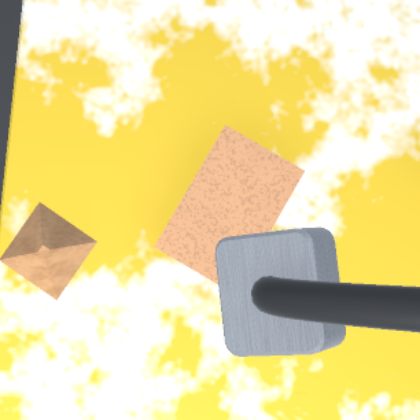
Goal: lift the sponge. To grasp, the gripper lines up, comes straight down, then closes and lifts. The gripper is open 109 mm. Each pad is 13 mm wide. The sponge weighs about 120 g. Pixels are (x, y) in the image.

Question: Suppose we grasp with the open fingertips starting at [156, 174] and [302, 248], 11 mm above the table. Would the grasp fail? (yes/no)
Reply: no
